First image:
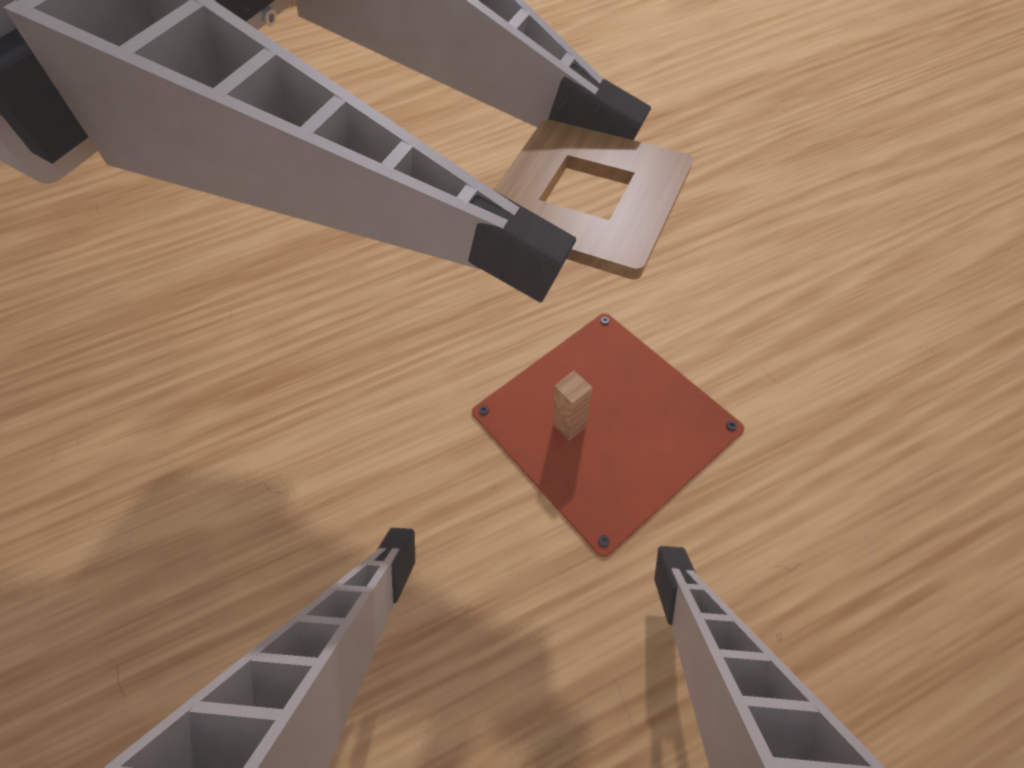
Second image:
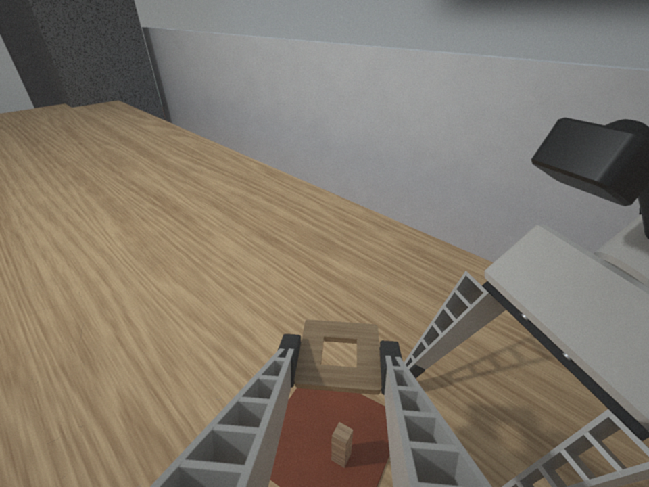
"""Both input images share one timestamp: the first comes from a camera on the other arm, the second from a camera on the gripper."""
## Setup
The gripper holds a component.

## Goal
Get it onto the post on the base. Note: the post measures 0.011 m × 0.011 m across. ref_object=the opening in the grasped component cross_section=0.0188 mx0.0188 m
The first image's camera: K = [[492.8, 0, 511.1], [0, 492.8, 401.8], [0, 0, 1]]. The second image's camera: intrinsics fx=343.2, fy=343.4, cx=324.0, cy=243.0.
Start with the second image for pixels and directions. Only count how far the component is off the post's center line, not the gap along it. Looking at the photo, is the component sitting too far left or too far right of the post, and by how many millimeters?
Too far left, 4.0 mm
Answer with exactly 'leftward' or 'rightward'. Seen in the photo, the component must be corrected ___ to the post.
rightward
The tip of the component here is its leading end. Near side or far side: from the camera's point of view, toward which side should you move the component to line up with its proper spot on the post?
Far side
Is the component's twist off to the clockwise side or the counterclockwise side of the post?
counterclockwise
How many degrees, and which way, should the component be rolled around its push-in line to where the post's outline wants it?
25.0° clockwise.
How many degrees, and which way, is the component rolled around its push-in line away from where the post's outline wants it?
25.0° counterclockwise.
